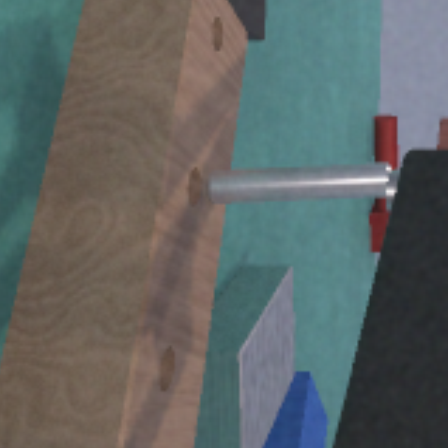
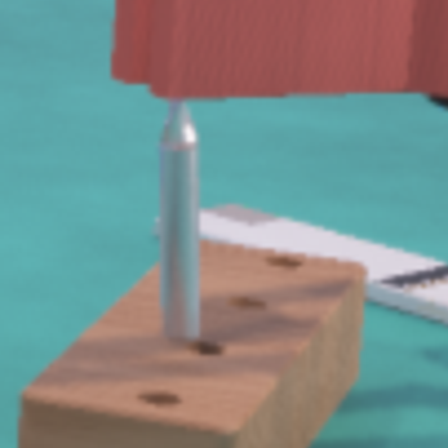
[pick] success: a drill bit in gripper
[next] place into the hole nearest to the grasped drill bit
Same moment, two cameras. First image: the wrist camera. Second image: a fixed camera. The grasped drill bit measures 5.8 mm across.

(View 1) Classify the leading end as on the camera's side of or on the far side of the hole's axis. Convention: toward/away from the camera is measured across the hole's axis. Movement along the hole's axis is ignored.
Far side
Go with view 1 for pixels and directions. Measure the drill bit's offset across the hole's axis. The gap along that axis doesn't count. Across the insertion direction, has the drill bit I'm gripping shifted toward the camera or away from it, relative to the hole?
It has shifted away from the camera.
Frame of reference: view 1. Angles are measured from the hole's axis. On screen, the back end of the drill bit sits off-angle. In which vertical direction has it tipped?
Up
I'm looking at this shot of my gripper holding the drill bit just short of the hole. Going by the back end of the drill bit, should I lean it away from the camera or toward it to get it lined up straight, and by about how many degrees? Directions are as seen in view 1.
Toward the camera, 5°
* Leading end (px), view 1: [209, 187]
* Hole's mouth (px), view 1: [194, 186]
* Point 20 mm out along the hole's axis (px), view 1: [310, 189]
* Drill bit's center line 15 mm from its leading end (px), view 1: [295, 183]
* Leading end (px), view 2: [180, 337]
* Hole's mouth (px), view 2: [205, 348]
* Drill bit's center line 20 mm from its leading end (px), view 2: [179, 214]
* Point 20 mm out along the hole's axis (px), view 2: [214, 223]
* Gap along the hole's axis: 0.001 m
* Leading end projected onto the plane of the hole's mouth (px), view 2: [180, 346]
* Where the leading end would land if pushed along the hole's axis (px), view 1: [202, 187]
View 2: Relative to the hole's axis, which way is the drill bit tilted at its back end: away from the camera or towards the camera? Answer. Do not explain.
Towards
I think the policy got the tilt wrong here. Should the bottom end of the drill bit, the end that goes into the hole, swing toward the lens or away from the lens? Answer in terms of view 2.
toward
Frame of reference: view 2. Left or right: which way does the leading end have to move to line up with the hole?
Right
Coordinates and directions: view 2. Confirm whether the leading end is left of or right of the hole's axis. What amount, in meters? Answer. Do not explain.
0.004 m left
